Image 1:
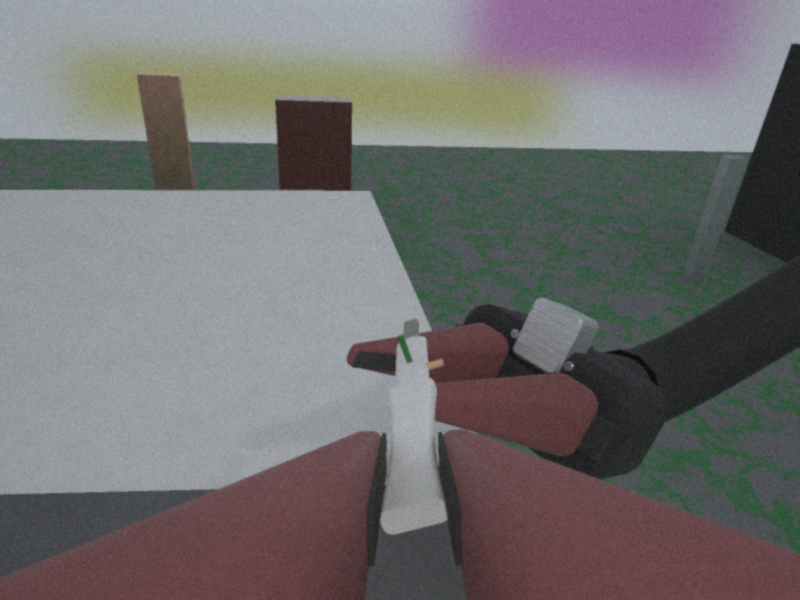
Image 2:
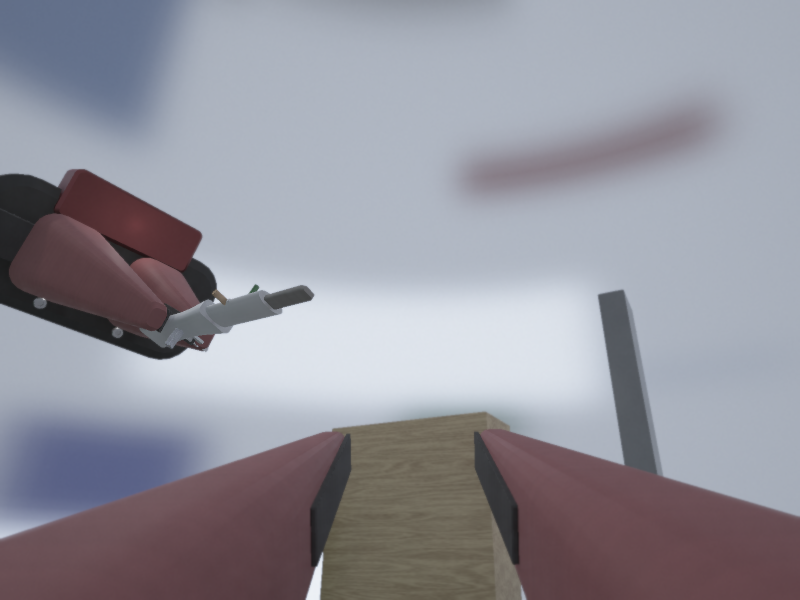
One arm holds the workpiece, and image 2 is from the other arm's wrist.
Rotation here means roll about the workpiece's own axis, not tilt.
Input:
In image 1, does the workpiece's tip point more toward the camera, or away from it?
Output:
Away

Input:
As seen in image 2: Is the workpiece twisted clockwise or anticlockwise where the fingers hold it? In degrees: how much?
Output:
Clockwise, 17°

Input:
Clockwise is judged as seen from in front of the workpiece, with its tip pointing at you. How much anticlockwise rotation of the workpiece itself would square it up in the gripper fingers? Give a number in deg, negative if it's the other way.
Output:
17

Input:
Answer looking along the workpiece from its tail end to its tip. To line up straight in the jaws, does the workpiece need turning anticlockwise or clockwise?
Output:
Clockwise
